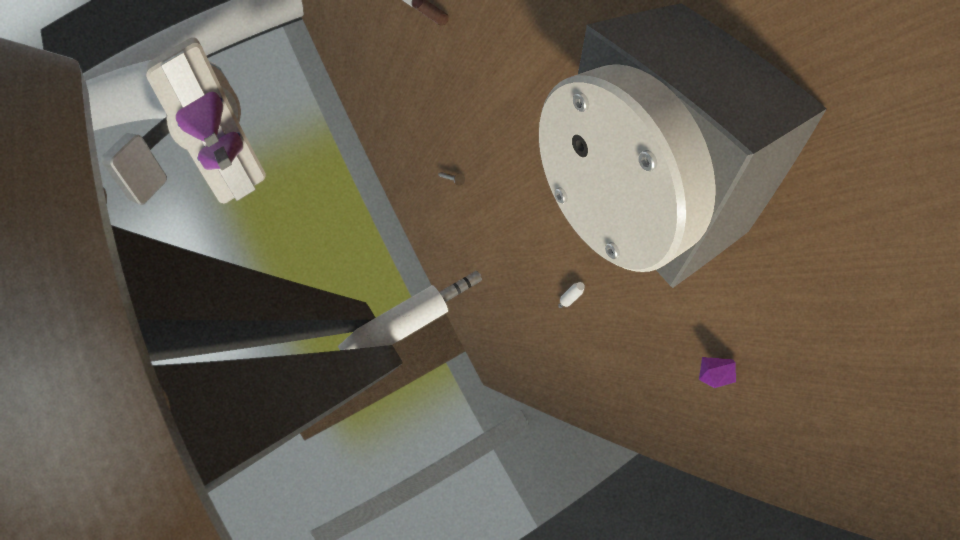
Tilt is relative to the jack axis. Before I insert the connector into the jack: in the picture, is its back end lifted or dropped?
Dropped

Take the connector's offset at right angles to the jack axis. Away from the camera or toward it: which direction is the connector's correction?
Toward the camera.

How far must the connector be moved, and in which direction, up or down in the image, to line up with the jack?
21.4 mm up

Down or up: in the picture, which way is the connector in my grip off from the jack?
down
